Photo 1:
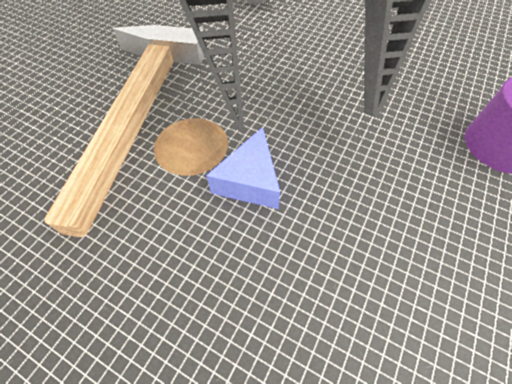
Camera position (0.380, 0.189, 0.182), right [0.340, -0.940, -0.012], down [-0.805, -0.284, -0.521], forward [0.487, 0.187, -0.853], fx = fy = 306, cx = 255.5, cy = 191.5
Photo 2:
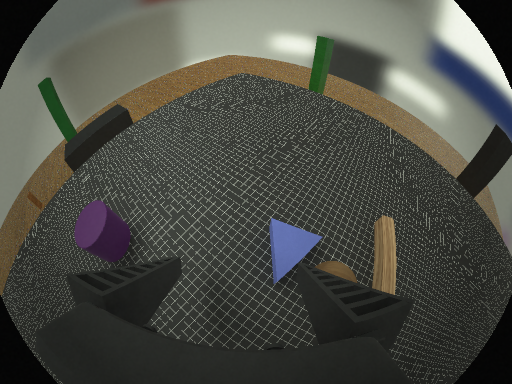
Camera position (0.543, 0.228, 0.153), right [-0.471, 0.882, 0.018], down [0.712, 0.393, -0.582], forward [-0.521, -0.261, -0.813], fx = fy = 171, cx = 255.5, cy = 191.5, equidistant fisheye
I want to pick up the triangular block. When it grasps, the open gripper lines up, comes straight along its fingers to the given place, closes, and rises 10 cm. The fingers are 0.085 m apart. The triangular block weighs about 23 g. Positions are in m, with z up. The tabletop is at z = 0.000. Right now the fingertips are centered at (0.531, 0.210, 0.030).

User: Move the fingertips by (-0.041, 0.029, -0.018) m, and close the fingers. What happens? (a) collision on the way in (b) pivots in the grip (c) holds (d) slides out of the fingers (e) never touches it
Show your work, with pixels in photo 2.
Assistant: Open fingertips: (243, 247) and (337, 246)
Their height above the table: 0.013 m
Way in: clear.
The fingers overlap it by 0.016 m from their tips.
Width at the pads: 0.039 m
Once gripped, the pads press on it about 25° from head-on.
Weight: about 23 g
Center of mass: (288, 248)
The pads can hold that.
Answer: c

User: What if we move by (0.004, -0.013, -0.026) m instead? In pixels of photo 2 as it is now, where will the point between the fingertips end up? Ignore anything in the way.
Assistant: (225, 272)
